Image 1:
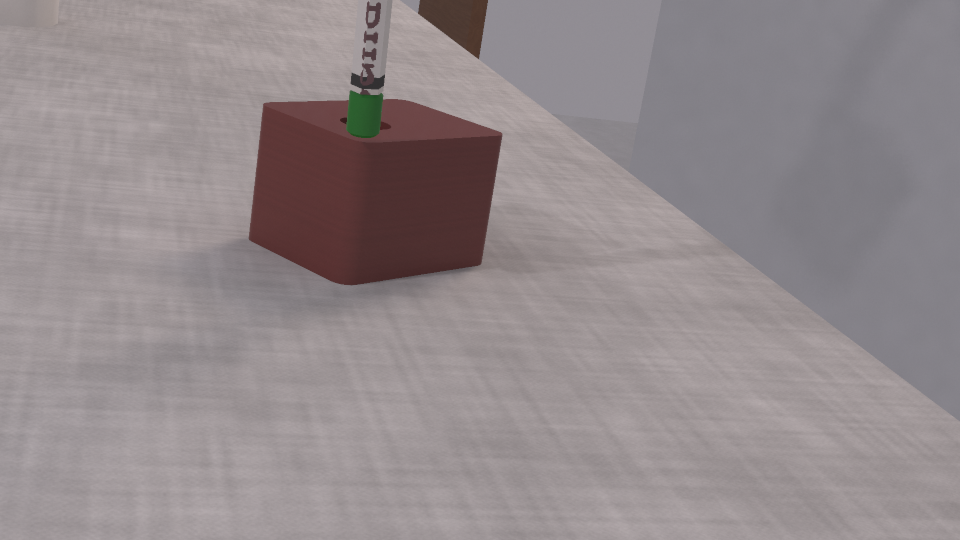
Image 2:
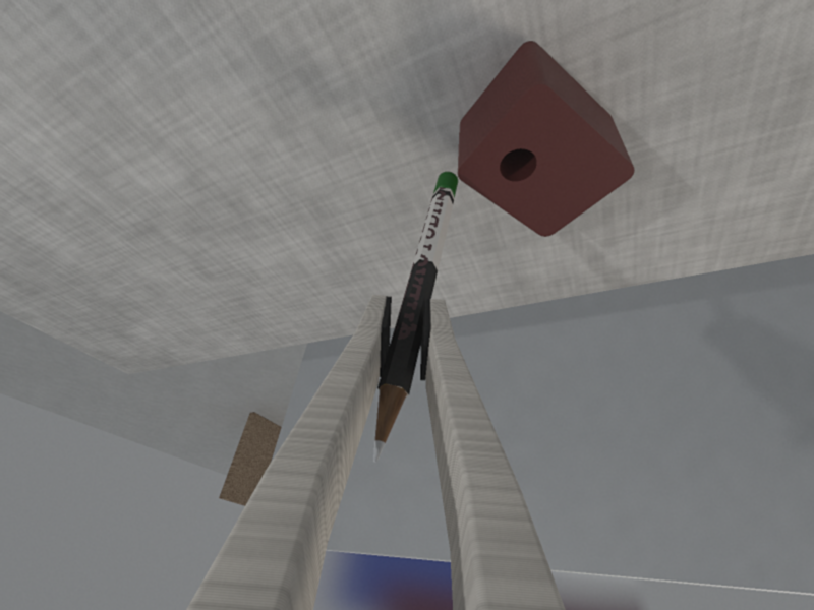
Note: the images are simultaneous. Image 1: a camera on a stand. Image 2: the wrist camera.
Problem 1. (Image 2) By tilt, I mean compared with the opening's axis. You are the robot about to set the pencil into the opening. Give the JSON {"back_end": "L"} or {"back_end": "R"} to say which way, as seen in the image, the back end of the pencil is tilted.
{"back_end": "L"}

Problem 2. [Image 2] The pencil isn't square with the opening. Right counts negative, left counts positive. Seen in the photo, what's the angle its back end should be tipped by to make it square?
-6°

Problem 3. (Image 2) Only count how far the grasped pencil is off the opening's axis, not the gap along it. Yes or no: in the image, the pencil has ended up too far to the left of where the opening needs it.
Yes

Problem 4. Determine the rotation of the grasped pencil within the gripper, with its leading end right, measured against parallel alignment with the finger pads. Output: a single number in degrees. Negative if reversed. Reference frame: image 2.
9

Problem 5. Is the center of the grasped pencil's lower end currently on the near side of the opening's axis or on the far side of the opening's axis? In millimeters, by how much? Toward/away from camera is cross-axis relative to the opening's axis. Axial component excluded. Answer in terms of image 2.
Far side, 1.5 mm

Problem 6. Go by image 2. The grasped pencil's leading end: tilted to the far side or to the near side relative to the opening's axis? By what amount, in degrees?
Far side, 2°

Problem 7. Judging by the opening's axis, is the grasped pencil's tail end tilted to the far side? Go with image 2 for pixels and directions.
No
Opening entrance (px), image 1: (365, 123)
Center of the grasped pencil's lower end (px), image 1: (362, 133)
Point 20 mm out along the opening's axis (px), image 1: (373, 63)
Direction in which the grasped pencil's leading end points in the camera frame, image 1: [-0.13, 0.91, 0.39]
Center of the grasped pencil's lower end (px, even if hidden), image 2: (448, 179)
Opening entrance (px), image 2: (517, 165)
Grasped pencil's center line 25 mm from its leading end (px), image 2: (439, 211)
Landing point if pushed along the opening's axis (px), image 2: (448, 175)
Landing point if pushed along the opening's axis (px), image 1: (361, 144)

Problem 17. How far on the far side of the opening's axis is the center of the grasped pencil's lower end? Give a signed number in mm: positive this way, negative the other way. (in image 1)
-33.2
